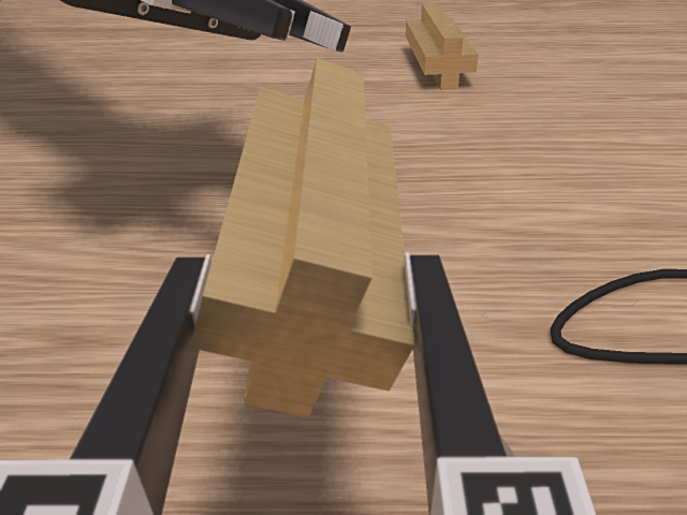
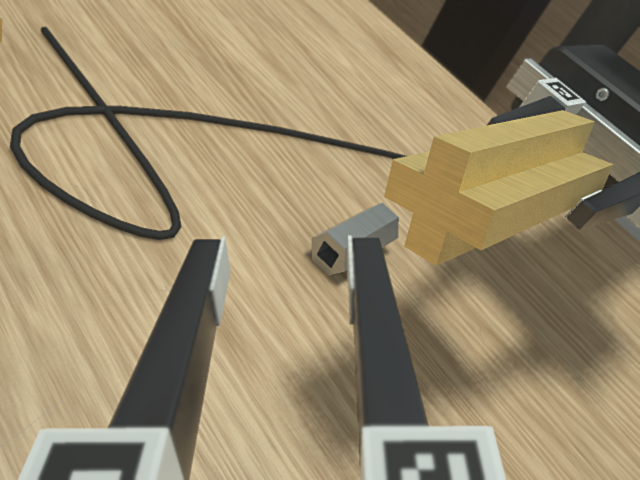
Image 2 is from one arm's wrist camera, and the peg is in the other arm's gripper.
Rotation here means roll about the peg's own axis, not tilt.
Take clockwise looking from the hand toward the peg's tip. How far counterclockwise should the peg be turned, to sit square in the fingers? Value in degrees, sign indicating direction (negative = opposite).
18.8
